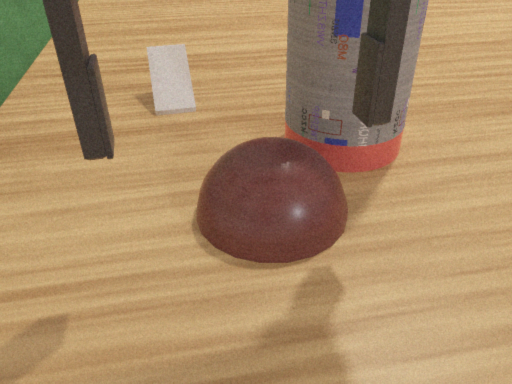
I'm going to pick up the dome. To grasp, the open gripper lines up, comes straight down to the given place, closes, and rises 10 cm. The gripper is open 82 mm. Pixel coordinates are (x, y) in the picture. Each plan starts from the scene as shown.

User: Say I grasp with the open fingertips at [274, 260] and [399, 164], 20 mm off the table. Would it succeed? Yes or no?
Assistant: No

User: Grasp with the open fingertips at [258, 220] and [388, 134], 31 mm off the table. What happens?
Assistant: The fingers miss it, and close on air.
